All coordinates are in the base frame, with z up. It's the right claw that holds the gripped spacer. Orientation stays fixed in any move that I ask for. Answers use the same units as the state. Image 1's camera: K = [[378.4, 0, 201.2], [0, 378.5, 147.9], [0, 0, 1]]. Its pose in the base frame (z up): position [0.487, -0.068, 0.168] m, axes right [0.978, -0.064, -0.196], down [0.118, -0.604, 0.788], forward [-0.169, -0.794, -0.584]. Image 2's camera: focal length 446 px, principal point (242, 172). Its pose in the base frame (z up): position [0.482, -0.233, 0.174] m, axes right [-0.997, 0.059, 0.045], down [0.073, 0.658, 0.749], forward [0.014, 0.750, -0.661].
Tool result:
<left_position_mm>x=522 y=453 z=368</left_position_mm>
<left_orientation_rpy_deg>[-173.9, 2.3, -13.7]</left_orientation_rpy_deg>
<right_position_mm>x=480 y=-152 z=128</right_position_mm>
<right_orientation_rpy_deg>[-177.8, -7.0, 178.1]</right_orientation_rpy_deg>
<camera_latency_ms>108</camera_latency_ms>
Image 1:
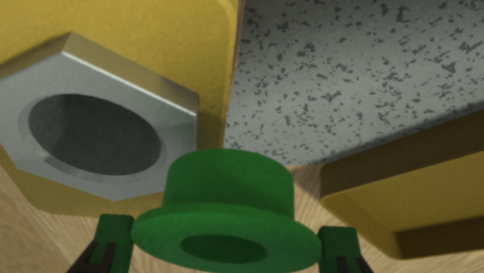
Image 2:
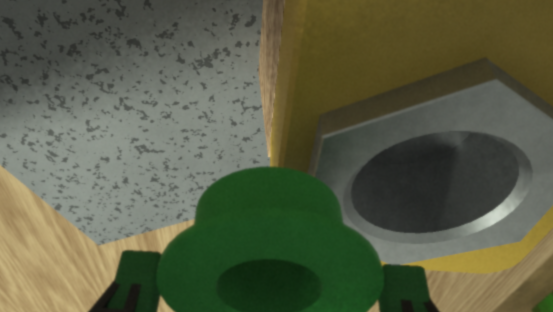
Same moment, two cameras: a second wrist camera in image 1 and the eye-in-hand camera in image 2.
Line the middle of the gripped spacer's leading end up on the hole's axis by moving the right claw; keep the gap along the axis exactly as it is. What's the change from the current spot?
x=-38 y=2 z=4
